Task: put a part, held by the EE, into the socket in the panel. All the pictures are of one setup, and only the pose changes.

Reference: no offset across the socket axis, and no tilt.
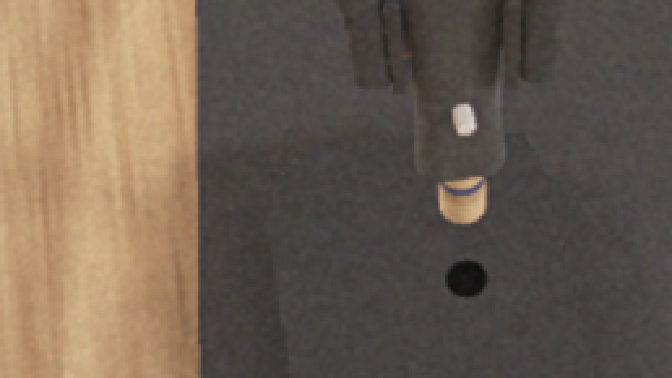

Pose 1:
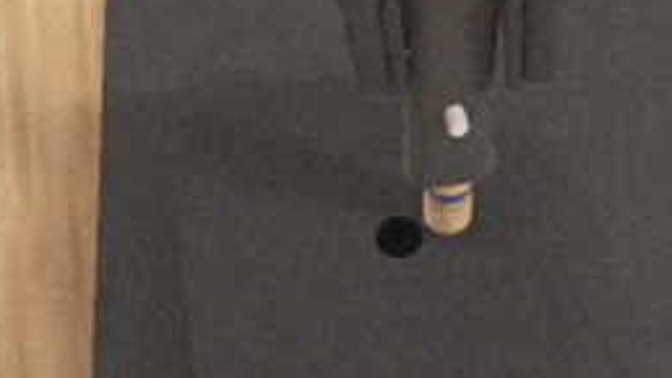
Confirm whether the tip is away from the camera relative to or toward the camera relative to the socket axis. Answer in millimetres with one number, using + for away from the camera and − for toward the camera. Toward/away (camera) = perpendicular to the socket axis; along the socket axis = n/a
+3.3

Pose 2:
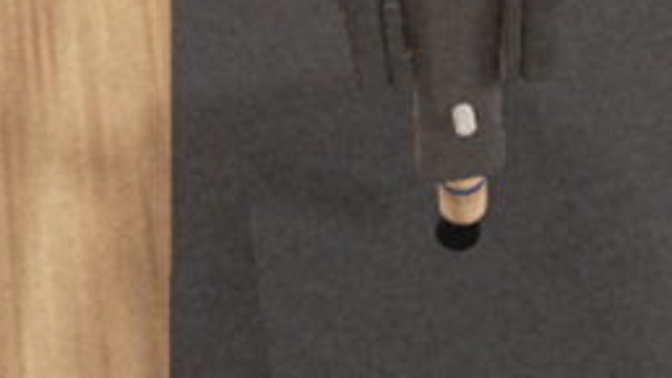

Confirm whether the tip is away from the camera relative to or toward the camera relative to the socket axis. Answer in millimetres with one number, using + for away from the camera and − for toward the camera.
-0.6

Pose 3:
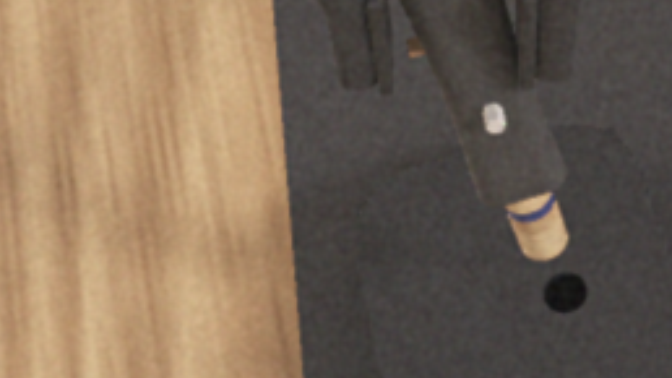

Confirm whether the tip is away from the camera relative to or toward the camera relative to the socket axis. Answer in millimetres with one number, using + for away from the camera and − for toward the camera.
+1.3

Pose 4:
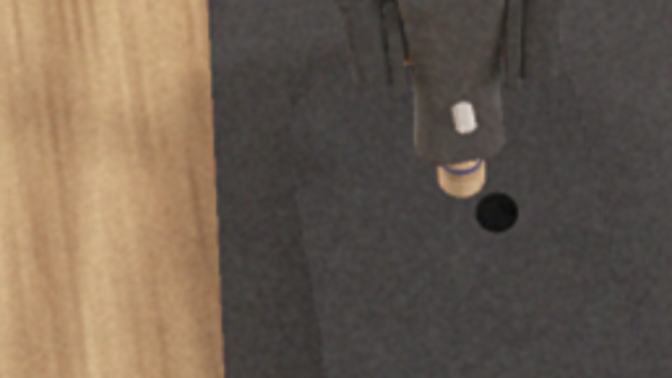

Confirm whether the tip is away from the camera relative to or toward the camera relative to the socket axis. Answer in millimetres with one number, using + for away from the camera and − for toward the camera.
-0.3

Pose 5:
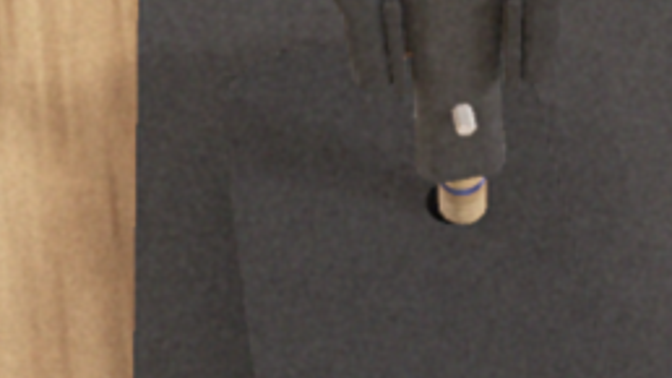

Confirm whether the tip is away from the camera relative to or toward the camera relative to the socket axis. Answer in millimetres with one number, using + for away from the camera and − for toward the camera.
-0.2

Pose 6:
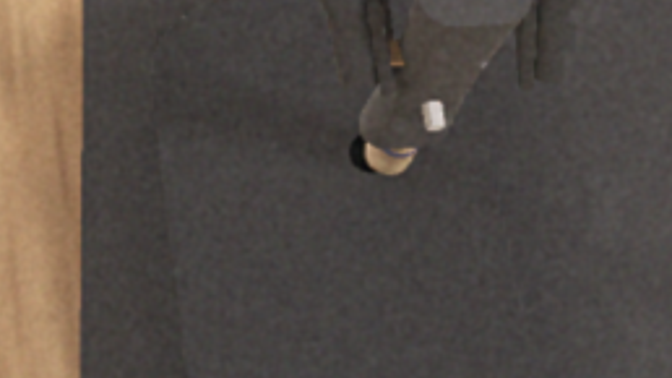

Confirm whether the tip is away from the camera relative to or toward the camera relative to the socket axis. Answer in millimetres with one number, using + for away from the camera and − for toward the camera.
-1.8

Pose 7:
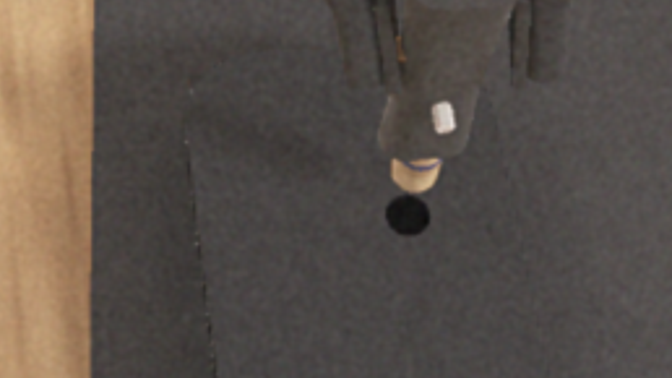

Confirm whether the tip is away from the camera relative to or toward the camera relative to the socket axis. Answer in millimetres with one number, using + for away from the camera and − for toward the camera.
+3.7
